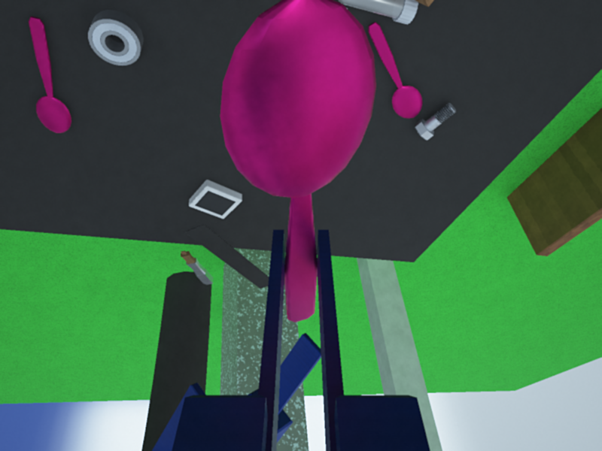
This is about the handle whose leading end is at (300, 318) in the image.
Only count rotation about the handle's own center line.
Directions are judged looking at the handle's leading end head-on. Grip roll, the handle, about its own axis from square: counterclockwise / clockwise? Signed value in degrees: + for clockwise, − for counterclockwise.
17
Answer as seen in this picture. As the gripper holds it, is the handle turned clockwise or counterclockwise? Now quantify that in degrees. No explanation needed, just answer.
Counterclockwise, 17°
